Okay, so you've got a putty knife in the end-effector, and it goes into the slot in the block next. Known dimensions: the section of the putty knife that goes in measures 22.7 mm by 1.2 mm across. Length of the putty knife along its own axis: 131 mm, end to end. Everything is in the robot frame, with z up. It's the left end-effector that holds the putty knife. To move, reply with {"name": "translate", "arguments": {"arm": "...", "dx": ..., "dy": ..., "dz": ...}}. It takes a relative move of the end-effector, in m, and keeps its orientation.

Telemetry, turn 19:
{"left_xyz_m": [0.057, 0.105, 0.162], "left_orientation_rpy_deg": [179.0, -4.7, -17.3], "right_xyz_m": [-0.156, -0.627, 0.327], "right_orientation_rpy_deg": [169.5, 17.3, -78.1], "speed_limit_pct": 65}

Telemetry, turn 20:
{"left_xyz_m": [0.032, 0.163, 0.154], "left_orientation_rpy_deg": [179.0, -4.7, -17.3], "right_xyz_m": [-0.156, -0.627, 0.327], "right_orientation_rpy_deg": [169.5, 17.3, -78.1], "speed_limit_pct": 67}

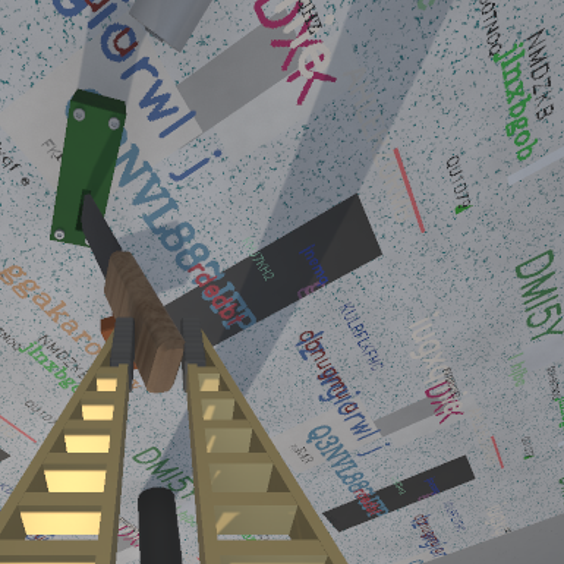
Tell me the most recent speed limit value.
67%
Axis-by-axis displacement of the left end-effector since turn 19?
[-0.025, 0.058, -0.008]
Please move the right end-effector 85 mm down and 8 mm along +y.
{"name": "translate", "arguments": {"arm": "right", "dx": 0.000, "dy": 0.008, "dz": -0.085}}
